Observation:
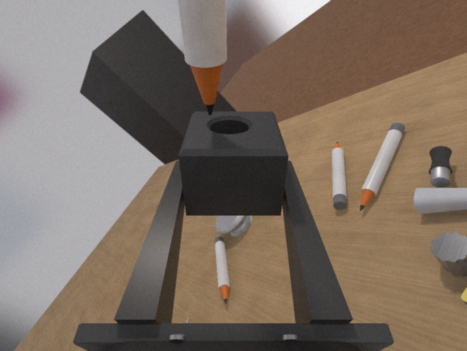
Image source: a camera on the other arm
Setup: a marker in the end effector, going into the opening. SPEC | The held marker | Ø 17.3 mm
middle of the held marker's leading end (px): (210, 114)
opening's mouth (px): (229, 124)
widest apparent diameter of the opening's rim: 39 px
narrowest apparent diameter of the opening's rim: 16 px
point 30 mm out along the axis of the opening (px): (228, 61)
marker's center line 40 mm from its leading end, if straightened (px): (205, 19)
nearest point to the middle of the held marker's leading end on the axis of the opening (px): (229, 112)
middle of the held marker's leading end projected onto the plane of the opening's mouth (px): (210, 126)

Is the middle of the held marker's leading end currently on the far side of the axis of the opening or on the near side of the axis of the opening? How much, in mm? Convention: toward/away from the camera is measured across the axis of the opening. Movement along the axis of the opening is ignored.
near side, 2.5 mm

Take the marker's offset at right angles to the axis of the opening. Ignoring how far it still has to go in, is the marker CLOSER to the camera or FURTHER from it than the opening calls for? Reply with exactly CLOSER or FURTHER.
CLOSER

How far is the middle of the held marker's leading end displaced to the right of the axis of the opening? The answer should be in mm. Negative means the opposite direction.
-9.3

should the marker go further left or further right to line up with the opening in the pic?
further right

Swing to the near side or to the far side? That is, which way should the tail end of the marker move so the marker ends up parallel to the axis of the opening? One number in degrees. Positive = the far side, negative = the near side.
+11

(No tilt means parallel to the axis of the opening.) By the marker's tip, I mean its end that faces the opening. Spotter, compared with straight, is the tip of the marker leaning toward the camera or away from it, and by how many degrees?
Away from the camera, 11°
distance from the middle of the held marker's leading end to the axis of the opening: 9.6 mm
